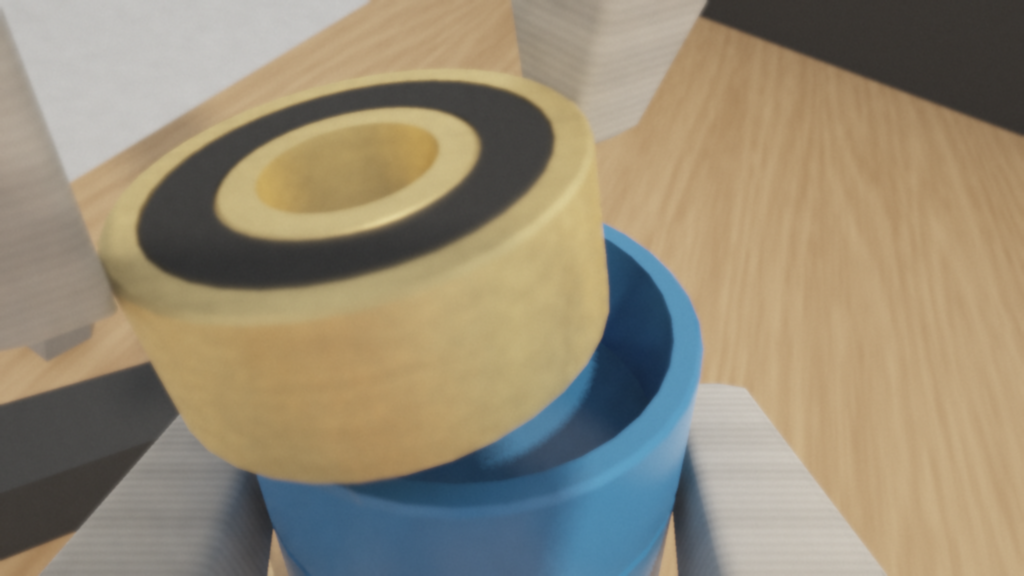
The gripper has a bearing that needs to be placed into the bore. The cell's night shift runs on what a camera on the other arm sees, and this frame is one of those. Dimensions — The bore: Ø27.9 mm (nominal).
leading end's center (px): x=392, y=312
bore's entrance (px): x=467, y=317
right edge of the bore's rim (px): x=665, y=300
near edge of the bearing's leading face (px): x=393, y=476
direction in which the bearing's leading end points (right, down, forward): [0.15, 0.80, 0.59]
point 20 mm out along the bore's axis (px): x=454, y=28
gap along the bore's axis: 2.8 mm
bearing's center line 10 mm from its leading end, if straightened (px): x=375, y=174
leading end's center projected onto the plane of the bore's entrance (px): x=396, y=344
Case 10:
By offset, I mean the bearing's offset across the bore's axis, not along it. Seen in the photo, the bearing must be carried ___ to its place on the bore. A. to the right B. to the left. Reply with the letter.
A
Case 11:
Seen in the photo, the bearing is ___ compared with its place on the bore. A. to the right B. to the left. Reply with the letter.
B
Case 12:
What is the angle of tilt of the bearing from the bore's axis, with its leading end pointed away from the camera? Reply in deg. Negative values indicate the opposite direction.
-3.4
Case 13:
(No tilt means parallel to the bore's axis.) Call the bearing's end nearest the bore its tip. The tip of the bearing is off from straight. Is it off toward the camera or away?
toward
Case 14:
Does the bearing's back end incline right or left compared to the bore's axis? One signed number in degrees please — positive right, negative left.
-8.2
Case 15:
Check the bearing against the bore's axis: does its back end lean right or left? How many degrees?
left, 8.2°
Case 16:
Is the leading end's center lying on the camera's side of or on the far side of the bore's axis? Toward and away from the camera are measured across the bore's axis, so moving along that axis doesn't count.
camera's side
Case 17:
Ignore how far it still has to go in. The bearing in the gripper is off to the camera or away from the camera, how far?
To the camera, 2.0 mm.
